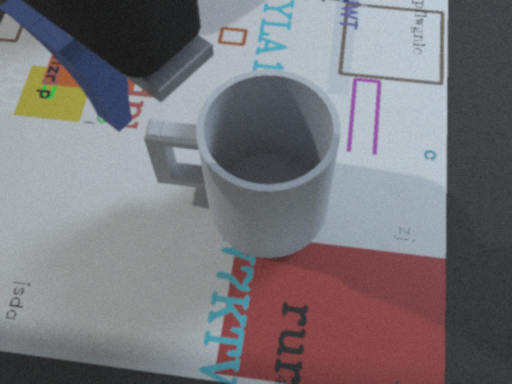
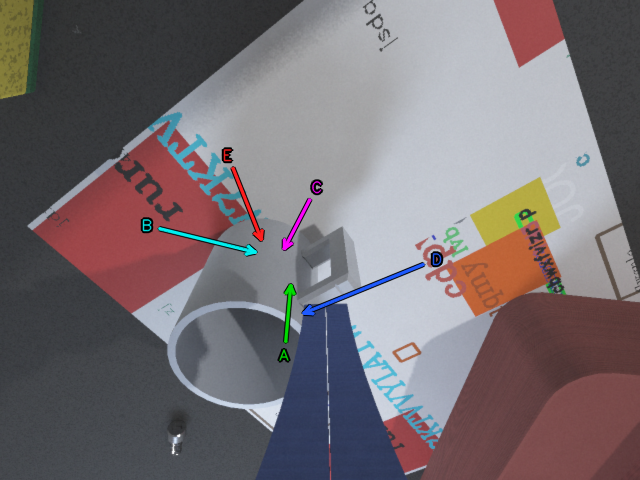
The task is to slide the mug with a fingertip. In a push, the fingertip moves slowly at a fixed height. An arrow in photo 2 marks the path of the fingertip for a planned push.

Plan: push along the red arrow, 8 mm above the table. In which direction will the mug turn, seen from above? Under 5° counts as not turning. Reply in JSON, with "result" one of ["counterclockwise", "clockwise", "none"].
{"result": "none"}

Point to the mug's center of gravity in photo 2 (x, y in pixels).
[266, 294]
